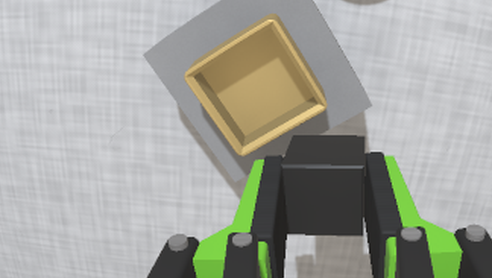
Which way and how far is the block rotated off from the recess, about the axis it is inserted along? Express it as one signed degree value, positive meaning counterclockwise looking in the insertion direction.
-27.6°
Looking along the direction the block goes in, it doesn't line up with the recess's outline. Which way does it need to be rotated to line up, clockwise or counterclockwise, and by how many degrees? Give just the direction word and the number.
counterclockwise 27.6
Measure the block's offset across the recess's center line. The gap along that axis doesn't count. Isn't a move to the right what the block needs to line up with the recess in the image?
No
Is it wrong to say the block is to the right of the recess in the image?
No
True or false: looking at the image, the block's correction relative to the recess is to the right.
False
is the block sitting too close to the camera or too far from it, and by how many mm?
too far from the camera, 24 mm
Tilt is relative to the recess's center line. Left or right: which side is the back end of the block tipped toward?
Left
